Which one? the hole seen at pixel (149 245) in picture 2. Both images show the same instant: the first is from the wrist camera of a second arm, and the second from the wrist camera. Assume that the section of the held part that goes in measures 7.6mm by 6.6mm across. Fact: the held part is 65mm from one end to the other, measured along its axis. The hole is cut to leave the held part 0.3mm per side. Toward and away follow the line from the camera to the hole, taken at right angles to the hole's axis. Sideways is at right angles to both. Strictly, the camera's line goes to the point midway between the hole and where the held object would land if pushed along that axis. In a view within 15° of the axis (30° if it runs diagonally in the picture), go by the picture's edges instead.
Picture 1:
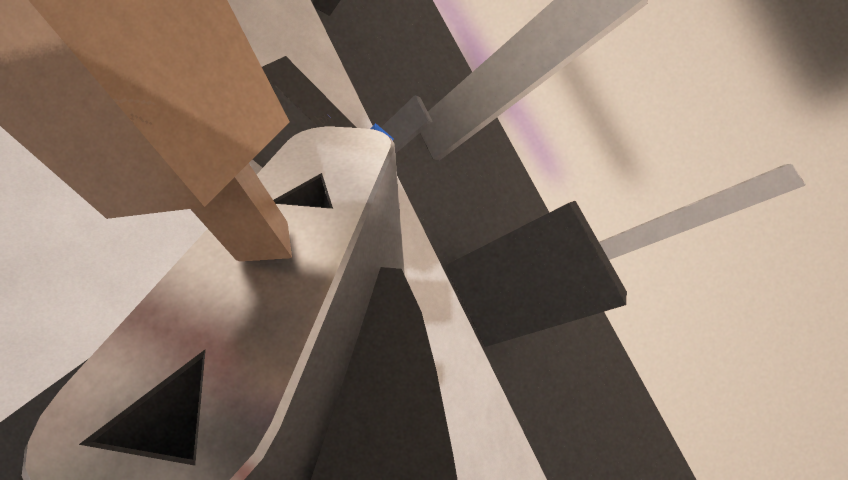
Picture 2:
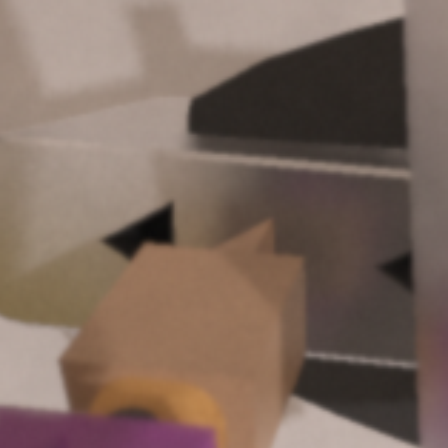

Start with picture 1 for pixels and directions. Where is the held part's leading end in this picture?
[273, 247]

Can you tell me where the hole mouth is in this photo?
[307, 193]

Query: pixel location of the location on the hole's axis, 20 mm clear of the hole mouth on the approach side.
[257, 40]

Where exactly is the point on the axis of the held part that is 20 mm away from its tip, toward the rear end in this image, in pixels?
[141, 71]

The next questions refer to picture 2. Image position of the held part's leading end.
[254, 249]

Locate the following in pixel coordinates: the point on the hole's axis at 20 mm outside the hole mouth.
[79, 292]

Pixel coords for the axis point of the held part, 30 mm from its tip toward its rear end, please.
[172, 404]

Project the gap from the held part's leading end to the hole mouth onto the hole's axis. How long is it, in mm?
0.9 mm

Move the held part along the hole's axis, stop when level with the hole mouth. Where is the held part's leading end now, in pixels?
[256, 248]

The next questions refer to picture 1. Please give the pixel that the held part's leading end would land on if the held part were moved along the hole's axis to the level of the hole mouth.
[275, 252]

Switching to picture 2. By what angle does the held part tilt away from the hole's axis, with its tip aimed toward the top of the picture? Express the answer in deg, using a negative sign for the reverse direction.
12.1

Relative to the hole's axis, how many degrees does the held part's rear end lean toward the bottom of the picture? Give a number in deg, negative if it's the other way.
12.1

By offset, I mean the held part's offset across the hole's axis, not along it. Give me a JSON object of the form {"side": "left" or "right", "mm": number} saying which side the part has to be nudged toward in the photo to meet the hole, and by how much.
{"side": "left", "mm": 11.9}

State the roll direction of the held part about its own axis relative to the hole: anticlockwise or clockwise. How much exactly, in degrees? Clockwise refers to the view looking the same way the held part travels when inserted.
anticlockwise, 1.1 degrees

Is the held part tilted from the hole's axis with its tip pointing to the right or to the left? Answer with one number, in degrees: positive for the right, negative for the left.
1.6

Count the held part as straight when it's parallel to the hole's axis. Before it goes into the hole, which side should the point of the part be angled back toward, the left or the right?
It should be angled back toward the left.

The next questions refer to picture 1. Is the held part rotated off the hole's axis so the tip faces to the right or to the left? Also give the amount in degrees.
right, 9.2 degrees

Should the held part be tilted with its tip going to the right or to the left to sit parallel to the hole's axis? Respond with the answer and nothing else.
left

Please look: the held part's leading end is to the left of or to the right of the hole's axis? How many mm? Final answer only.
left, 6.5 mm

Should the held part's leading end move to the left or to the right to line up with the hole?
right
